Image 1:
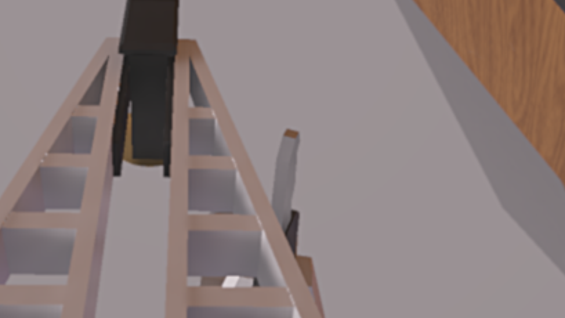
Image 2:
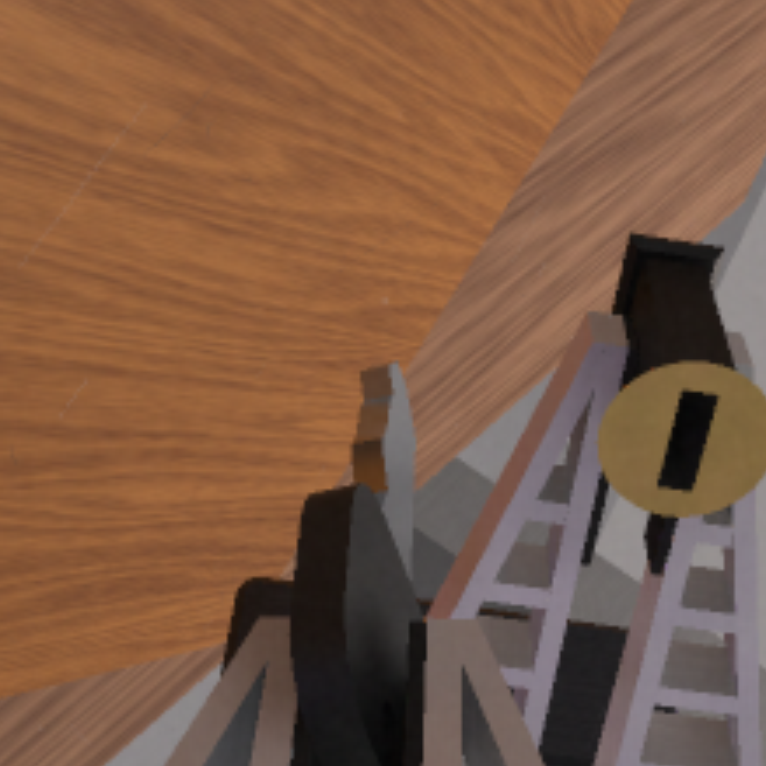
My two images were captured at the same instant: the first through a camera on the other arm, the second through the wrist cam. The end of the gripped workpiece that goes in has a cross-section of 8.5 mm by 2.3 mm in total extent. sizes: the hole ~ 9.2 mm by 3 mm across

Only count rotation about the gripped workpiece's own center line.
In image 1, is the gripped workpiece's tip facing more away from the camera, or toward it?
Toward
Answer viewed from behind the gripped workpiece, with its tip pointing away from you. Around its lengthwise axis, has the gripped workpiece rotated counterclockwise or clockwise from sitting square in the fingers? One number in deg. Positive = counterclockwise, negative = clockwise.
15
